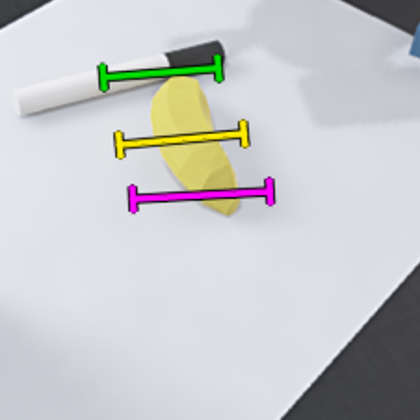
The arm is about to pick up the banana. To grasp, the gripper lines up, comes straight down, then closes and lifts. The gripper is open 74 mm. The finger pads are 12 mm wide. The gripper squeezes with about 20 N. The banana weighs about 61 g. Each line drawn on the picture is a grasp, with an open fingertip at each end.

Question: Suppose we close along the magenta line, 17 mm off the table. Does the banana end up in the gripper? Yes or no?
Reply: No
